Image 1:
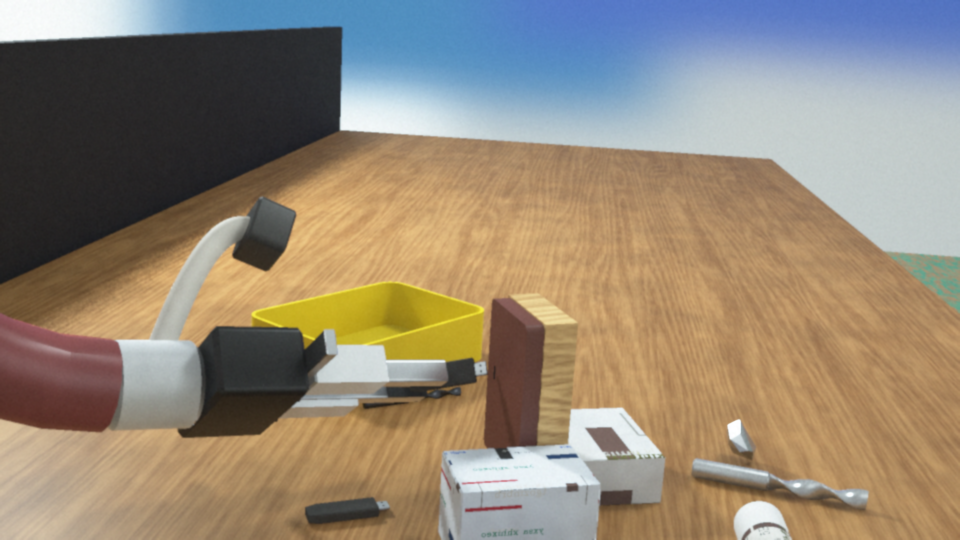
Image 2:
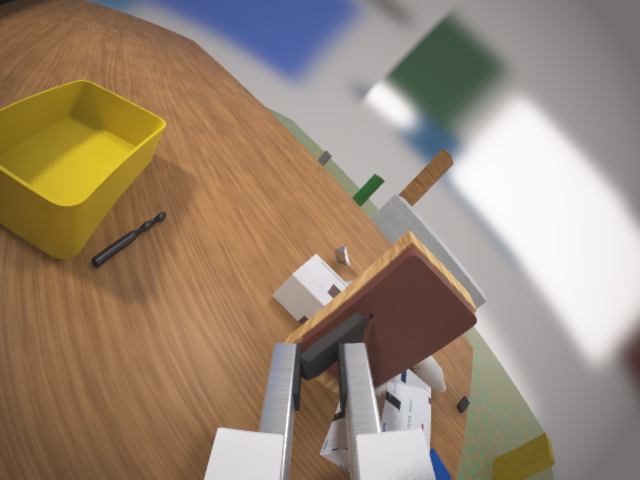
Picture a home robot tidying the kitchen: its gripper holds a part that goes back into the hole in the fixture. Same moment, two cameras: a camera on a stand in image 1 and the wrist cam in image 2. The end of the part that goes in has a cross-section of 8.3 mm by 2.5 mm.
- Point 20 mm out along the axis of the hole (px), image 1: (461, 374)
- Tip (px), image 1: (486, 368)
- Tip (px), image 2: (367, 319)

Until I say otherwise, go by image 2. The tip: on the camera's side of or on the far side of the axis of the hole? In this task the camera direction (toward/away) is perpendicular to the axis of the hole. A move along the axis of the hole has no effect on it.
Camera's side
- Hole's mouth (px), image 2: (367, 319)
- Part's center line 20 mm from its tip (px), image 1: (453, 373)
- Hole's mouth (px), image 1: (494, 372)

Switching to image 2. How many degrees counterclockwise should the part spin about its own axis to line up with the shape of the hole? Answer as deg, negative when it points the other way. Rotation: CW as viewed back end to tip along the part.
-40

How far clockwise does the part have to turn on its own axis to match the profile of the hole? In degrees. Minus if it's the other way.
40
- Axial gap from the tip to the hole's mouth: 4.4 mm
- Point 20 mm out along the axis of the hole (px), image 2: (362, 344)
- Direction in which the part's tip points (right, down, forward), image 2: [0.65, -0.21, 0.73]
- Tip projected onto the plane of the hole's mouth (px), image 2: (368, 314)
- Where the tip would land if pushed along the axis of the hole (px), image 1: (493, 367)
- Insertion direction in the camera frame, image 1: [0.95, -0.03, 0.32]

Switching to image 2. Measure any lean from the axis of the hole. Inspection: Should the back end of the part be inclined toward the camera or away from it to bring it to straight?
The back end should be inclined 2° away from the camera.
